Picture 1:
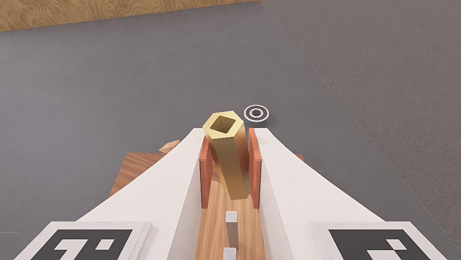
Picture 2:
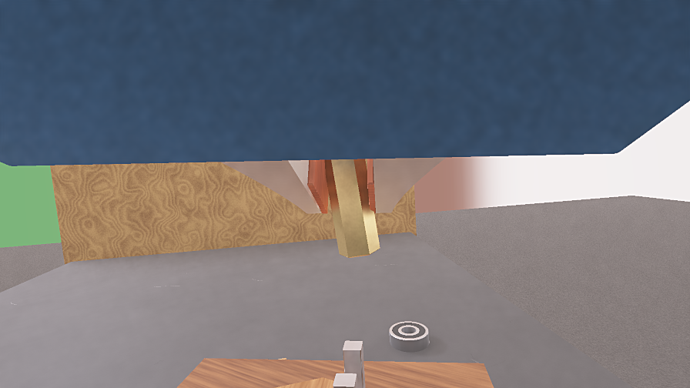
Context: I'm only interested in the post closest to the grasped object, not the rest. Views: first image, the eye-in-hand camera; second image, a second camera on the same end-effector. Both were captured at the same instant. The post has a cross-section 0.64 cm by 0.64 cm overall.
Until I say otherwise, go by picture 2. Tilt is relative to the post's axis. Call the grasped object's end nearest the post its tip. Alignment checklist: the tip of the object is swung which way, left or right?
right
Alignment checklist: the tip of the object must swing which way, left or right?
left
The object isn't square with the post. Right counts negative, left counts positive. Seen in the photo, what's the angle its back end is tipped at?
6°
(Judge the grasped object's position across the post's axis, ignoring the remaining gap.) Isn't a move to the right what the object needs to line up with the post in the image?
No
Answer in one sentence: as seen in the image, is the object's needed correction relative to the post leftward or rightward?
Its needed correction is leftward.
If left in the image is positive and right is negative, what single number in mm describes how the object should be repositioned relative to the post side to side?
+4.4 mm
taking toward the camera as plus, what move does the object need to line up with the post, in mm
-1.9 mm
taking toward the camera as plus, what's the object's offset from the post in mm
+1.9 mm
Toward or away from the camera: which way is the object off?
Toward the camera
